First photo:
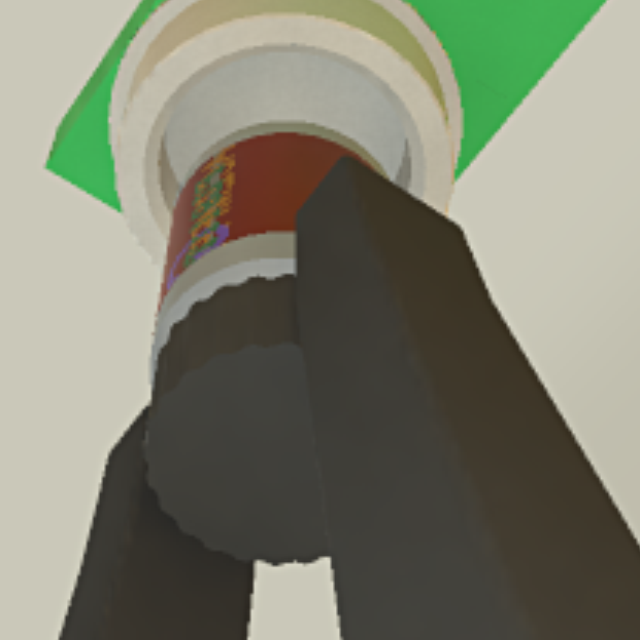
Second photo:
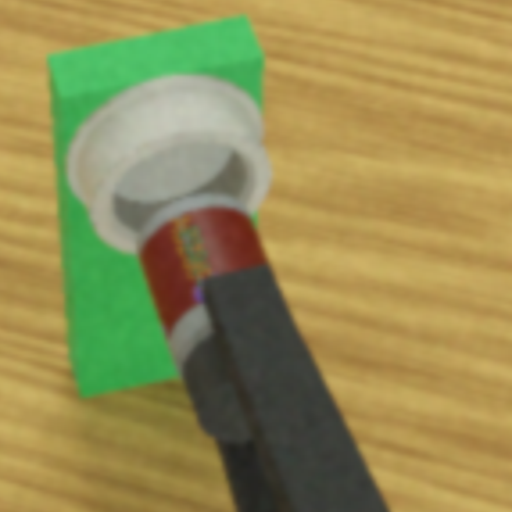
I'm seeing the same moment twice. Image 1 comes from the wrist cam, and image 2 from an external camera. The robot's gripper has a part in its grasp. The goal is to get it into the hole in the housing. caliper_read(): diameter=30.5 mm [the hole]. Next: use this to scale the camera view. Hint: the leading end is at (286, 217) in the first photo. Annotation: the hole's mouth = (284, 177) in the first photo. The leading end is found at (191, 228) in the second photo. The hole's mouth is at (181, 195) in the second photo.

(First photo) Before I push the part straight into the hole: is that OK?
Yes. It's lined up and straight, so push it straight in.
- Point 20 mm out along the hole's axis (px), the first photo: (282, 257)
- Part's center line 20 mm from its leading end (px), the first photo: (284, 305)
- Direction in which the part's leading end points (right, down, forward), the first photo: [0.02, -0.54, 0.84]
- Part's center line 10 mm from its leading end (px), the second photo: (204, 264)
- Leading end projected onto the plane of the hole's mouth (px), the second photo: (179, 195)
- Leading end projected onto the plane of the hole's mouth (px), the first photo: (287, 180)
